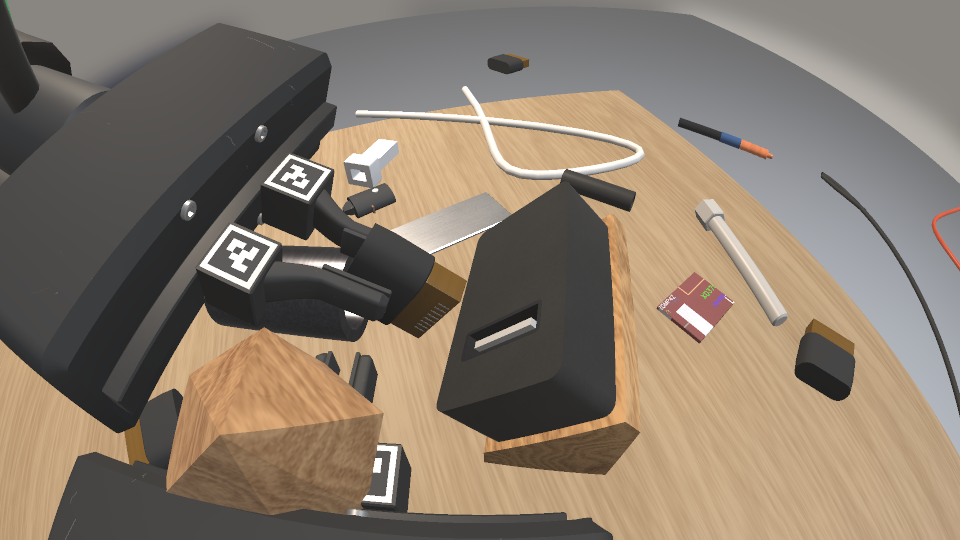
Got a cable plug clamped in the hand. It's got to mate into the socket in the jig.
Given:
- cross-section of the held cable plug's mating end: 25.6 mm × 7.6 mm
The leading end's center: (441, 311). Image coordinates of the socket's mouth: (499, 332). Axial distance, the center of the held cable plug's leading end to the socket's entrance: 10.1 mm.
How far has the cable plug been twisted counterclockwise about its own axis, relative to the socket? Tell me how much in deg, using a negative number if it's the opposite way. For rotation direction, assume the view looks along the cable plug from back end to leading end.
-2
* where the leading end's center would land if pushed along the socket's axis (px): (466, 329)
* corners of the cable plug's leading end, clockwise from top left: (426, 319), (467, 280), (460, 302), (418, 338)

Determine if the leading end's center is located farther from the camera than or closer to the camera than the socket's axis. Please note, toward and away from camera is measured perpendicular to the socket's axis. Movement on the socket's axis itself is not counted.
farther

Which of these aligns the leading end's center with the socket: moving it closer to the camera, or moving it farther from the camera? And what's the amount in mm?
closer, 15.5 mm
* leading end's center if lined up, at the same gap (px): (472, 312)
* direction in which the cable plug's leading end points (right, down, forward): [0.82, 0.50, 0.27]

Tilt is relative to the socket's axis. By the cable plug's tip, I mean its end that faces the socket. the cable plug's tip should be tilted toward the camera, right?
no

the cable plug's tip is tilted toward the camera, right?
yes
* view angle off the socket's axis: 58 deg
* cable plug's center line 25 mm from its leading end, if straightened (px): (372, 260)

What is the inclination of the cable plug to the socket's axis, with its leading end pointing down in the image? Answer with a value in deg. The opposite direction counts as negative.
-6

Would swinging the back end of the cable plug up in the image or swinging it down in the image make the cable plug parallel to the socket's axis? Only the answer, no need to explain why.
up
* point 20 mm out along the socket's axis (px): (443, 290)
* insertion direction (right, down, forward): [0.70, 0.57, 0.42]
